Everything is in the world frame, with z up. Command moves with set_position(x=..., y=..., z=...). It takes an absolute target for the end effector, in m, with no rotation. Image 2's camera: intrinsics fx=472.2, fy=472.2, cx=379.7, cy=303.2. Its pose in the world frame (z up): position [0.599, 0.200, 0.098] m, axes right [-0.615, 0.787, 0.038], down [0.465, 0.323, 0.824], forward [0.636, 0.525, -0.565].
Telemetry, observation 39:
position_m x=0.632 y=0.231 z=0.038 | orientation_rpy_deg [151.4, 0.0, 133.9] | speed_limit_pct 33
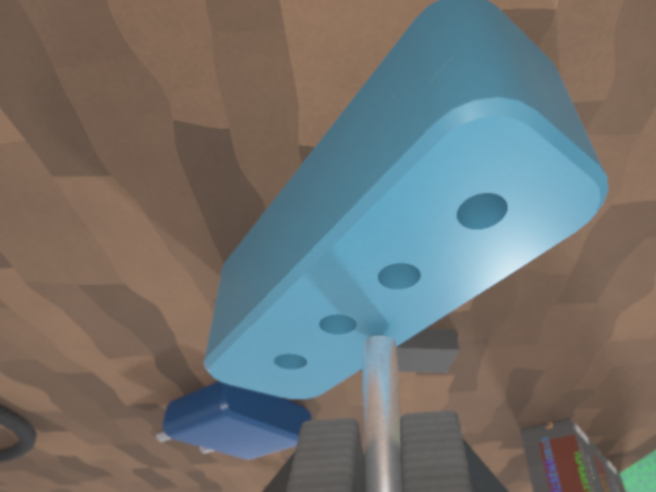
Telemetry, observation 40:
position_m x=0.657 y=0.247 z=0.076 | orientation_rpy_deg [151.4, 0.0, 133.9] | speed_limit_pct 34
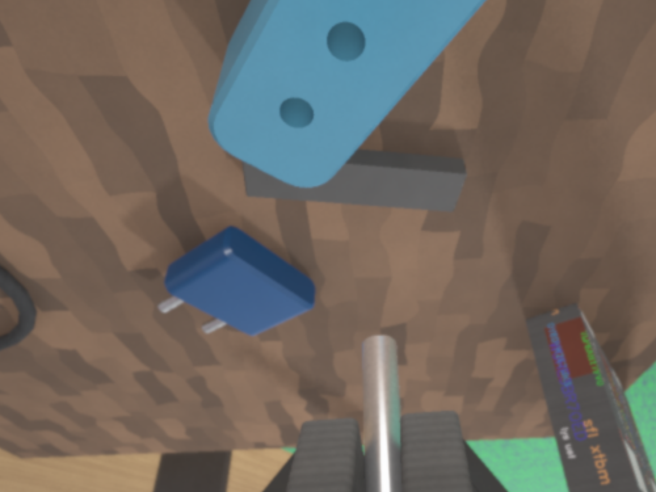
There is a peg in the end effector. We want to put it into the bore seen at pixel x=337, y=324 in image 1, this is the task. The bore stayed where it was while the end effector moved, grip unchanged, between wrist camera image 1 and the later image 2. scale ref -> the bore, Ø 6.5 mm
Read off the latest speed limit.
34%
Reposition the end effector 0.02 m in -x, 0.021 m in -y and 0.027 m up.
set_position(x=0.637, y=0.226, z=0.103)
